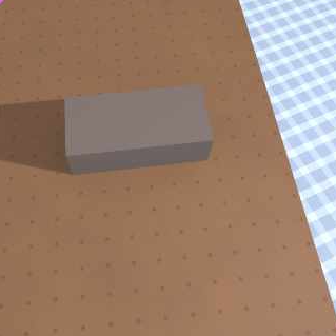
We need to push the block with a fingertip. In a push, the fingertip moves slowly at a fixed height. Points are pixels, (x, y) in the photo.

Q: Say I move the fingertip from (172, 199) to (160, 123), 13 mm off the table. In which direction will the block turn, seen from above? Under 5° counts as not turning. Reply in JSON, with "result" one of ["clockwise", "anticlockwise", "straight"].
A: {"result": "anticlockwise"}

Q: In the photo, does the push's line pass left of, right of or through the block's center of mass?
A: Right of it

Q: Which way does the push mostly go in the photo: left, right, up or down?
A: up
